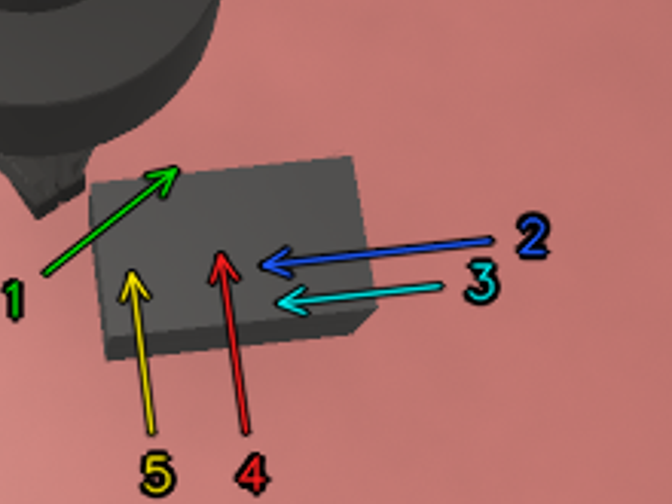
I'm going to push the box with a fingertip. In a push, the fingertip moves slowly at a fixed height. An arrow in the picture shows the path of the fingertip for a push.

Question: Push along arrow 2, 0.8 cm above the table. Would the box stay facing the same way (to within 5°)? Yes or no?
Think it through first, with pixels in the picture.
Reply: The push goes from (490, 240) to (264, 265).
In the picture, it goes mostly left.
The center of mass is at (225, 261). Projected to the push's height, it's at (222, 269).
The push's line passes through the center of mass.
Pushing left, through the center of mass, slides it with almost no turn.
Answer: Yes
